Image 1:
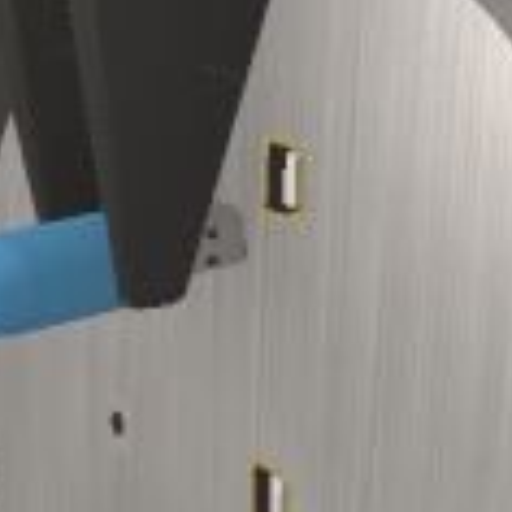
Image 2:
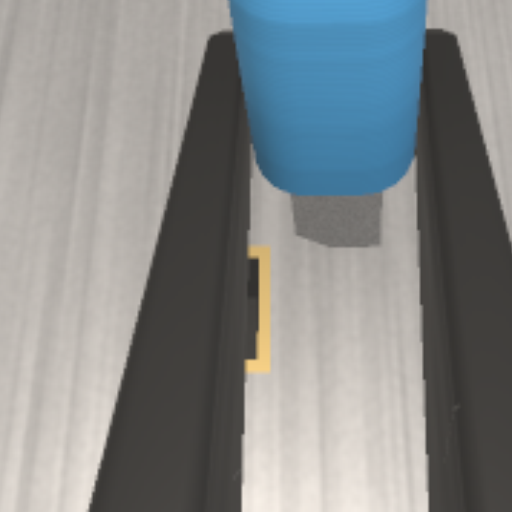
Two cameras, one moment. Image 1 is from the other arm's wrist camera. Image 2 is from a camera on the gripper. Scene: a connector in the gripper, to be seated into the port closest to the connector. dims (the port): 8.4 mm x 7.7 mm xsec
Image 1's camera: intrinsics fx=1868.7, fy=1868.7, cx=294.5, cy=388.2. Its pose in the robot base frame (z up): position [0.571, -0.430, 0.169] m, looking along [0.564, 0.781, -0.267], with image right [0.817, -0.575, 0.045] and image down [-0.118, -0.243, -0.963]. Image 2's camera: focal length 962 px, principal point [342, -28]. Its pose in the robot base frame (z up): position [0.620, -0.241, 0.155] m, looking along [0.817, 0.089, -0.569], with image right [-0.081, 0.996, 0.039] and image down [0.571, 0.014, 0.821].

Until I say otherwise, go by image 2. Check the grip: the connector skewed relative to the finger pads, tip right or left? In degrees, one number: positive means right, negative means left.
1
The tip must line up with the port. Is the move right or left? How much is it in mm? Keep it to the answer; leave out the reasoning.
left, 10.0 mm
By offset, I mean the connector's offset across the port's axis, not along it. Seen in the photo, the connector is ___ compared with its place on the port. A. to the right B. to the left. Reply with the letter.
A
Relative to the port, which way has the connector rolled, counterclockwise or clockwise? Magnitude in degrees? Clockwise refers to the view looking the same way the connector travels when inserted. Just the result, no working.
clockwise, 2°
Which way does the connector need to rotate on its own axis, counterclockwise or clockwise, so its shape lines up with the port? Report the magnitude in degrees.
counterclockwise, 2°
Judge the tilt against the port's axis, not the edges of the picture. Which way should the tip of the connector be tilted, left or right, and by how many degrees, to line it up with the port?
Left, 6 degrees
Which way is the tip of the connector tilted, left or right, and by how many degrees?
Right, 6 degrees
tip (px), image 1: [229, 233]
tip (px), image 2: [337, 205]
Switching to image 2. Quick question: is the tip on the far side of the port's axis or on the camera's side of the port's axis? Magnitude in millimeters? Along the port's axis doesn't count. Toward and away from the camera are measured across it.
far side, 9.3 mm
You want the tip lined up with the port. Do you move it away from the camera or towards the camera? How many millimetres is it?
towards, 9.3 mm
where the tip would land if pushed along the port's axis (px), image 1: [234, 233]
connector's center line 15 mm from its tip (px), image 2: [333, 116]
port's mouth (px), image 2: [212, 307]
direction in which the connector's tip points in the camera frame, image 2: [0.01, 0.64, 0.77]
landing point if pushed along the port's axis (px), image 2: [336, 208]
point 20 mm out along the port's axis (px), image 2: [203, 221]
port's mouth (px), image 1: [284, 180]
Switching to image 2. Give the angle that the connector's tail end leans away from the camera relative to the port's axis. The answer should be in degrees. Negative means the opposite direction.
5
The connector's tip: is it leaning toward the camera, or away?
toward
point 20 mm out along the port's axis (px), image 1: [143, 189]
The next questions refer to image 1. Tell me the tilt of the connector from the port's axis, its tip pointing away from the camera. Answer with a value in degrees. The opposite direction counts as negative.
4
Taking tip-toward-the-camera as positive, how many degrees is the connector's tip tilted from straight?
-4 degrees
